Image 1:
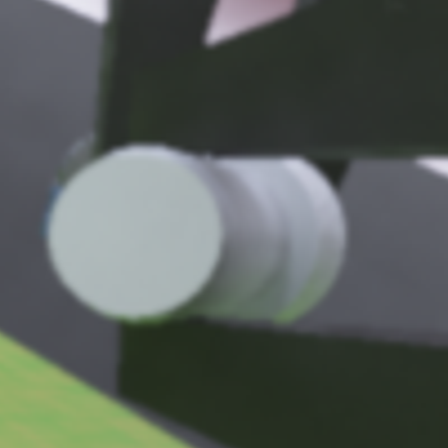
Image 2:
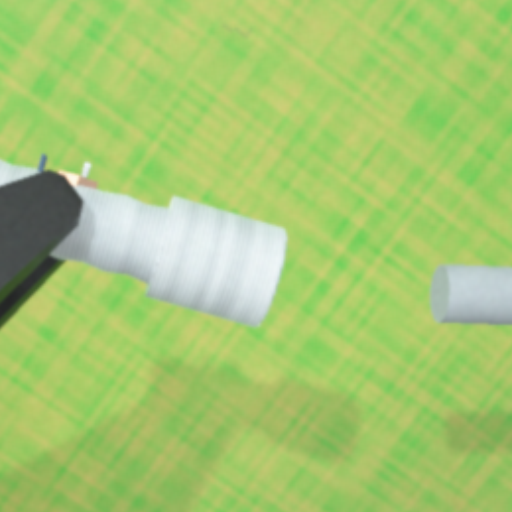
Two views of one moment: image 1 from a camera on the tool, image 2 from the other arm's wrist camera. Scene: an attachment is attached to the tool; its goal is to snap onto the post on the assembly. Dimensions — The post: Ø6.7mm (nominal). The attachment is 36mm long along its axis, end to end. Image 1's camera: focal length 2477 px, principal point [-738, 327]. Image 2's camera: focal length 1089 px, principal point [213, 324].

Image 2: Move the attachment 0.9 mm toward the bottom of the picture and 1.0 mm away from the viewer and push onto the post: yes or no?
No. Swing the attachment's back end 13.7° toward the bottom of the picture, pivoting on its leading end. Then make that move, and slide it straight on.
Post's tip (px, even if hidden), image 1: [223, 243]
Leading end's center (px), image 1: [243, 238]
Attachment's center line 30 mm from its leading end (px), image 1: [155, 235]
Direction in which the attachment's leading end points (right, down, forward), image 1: [0.49, -0.03, 0.87]
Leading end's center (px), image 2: [271, 278]
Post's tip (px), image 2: [439, 293]
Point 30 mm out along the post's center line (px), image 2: [180, 283]
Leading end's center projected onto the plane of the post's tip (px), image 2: [443, 285]
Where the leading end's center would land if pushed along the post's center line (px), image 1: [214, 225]
